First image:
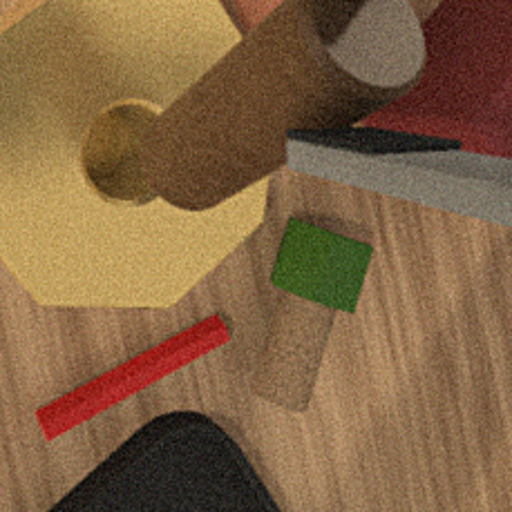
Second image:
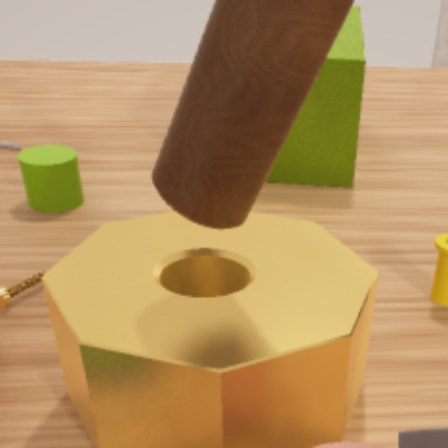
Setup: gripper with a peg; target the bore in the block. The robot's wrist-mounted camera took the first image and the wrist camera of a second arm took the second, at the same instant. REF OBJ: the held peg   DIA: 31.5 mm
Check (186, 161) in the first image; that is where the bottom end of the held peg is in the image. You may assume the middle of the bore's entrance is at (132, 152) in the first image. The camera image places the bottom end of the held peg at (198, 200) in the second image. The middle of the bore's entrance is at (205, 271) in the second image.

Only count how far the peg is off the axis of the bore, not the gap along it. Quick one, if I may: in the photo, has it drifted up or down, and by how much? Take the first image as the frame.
Up, 2.8 mm
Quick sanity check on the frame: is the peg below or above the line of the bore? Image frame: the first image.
Above
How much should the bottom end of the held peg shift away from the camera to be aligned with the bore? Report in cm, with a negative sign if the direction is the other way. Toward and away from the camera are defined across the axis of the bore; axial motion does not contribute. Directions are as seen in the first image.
-0.61
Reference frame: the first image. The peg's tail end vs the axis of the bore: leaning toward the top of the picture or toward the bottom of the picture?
Up
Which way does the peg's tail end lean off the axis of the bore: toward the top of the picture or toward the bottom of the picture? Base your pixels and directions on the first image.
Up
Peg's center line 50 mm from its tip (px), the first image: (269, 99)
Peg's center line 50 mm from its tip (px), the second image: (267, 40)
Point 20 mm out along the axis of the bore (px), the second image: (202, 215)
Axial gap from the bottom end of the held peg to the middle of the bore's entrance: 2.78 cm
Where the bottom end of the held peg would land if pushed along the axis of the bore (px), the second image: (202, 280)
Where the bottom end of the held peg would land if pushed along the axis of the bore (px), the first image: (150, 150)
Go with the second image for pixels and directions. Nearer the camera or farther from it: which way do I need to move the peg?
Farther from it.
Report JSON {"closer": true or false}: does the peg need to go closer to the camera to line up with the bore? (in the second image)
{"closer": false}
